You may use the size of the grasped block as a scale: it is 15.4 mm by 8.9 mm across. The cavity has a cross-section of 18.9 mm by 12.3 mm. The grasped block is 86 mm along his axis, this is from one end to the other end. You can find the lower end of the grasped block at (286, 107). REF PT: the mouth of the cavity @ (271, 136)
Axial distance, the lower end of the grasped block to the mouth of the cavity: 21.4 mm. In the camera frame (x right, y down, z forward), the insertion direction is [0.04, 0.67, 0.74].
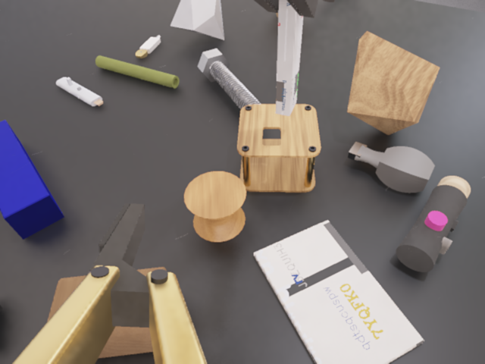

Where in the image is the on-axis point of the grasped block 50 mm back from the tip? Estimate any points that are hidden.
(290, 27)

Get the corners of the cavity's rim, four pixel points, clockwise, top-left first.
(262, 126), (280, 126), (281, 145), (262, 145)

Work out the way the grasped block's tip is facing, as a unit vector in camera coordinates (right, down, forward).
[0.04, 0.67, 0.74]

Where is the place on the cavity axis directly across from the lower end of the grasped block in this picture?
(272, 109)

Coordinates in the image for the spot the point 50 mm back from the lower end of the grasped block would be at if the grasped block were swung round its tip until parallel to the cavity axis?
(290, 27)

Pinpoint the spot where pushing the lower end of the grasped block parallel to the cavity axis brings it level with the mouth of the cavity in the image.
(284, 134)

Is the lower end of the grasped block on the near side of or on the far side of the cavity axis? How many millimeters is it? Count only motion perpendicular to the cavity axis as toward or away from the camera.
far side, 1.8 mm

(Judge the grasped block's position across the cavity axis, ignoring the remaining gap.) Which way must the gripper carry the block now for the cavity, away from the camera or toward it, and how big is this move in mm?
Toward the camera, 1.8 mm.

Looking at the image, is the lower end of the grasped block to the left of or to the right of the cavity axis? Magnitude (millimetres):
right, 8.5 mm

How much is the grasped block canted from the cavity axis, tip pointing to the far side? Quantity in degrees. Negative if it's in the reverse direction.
0

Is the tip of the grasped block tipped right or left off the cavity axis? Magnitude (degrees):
0 degrees

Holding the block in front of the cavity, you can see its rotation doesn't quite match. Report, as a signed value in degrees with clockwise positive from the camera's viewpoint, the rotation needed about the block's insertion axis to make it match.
-18 degrees

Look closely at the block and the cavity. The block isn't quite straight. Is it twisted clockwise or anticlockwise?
clockwise

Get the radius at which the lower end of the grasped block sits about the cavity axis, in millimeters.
8.6 mm
